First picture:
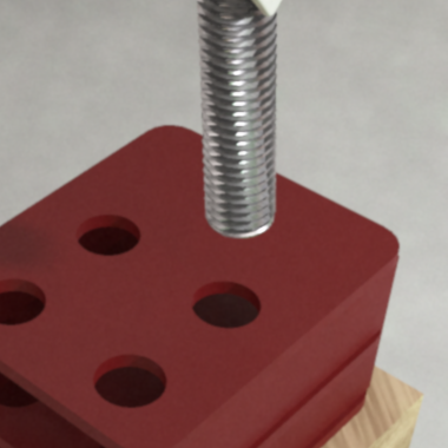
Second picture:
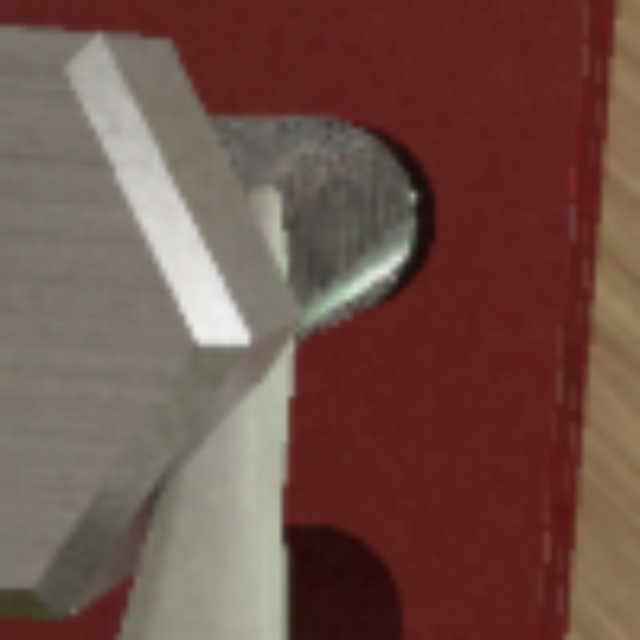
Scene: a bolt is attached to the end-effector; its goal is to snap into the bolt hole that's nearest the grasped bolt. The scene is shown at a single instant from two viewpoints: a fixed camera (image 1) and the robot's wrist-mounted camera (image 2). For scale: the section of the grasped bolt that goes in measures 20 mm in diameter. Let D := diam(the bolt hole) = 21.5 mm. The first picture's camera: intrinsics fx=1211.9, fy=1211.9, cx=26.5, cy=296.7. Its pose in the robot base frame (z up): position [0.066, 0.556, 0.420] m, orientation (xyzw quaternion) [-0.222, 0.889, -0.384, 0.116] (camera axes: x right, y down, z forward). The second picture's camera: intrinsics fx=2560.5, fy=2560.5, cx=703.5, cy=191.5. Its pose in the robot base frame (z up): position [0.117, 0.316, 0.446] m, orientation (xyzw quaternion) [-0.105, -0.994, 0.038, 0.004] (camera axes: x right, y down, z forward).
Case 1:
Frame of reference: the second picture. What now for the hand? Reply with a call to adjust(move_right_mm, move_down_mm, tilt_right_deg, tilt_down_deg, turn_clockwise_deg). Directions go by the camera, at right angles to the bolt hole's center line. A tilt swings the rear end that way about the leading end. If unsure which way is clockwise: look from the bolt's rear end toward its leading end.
adjust(-3.2, -2.6, 2, -6, 0)

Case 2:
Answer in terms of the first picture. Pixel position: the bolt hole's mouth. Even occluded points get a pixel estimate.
(226, 304)

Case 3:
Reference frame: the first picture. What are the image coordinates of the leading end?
(240, 216)

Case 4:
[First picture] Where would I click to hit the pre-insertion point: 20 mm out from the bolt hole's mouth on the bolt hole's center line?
(231, 255)

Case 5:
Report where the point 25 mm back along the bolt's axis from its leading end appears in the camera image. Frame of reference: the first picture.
(239, 149)

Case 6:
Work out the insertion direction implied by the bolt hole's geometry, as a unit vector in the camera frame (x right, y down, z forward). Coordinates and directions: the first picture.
[0.04, 0.73, 0.68]

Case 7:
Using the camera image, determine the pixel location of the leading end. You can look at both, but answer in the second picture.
(317, 218)

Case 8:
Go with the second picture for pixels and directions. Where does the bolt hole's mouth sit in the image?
(340, 217)

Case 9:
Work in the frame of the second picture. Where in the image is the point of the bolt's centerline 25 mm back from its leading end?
(263, 231)

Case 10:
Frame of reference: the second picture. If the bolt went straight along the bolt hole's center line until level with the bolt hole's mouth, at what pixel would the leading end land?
(369, 240)

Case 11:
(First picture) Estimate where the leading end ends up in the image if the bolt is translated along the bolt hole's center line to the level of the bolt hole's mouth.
(230, 313)

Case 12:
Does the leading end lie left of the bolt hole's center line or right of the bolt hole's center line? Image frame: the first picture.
right

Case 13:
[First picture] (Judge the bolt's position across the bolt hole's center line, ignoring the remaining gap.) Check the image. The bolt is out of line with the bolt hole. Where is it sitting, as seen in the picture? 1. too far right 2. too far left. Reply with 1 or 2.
1
